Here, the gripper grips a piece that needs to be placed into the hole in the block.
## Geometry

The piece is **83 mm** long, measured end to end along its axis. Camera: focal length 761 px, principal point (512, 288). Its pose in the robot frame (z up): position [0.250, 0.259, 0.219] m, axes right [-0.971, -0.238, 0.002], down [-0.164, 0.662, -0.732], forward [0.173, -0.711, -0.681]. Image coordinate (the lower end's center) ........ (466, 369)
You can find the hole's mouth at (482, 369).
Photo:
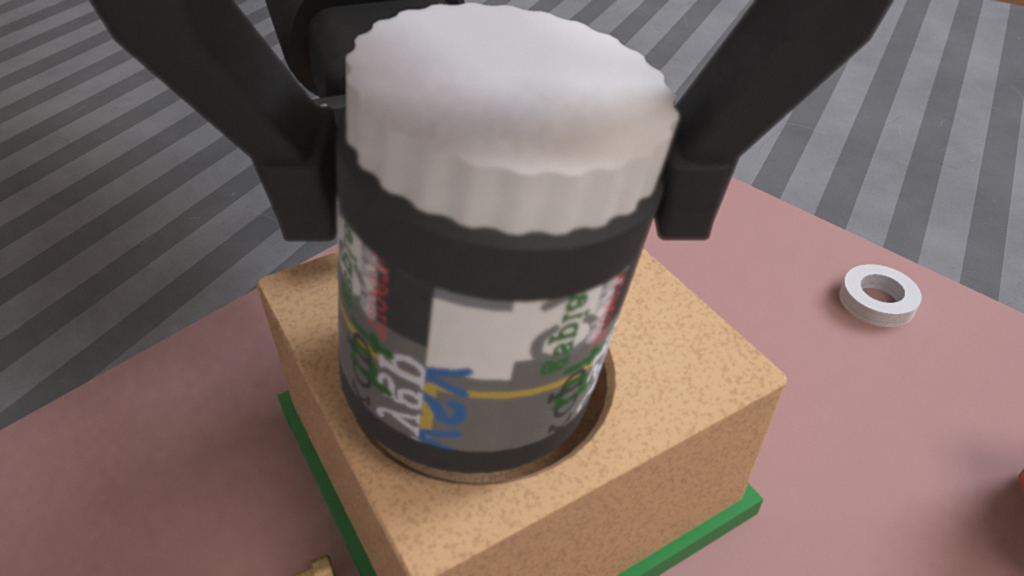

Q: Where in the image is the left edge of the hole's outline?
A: (356, 376)

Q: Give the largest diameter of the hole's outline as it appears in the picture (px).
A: 252 px

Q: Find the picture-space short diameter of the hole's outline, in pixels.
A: 191 px

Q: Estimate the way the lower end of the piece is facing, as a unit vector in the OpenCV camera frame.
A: [-0.15, 0.72, 0.68]

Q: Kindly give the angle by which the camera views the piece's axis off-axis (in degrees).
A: 40 degrees

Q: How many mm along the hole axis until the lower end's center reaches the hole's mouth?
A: 6 mm

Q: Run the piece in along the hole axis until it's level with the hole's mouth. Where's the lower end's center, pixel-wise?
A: (467, 383)

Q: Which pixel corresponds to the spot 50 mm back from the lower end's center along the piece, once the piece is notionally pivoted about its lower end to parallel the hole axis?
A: (457, 213)

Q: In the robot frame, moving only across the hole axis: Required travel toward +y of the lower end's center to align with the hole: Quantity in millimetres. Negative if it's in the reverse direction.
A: -6

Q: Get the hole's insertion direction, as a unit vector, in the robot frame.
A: [0.00, 0.00, -1.00]

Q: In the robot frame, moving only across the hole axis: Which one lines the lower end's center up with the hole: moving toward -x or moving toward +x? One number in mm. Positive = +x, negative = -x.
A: -3

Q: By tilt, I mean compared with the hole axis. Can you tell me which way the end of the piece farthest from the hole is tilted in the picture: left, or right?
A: Right

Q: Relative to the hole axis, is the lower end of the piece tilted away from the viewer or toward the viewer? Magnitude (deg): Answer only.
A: away, 1 degree

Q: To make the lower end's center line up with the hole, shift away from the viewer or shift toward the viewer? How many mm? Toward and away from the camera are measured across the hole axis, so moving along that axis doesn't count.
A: away, 4 mm

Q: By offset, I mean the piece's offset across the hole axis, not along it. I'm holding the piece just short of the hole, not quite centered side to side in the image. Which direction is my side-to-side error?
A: Leftward.

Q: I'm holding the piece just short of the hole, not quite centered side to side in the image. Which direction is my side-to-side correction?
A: Rightward.

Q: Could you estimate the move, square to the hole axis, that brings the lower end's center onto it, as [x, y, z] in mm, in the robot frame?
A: [-2.5, -5.5, 0.0]

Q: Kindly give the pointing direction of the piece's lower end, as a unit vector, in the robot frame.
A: [0.14, 0.03, -0.99]
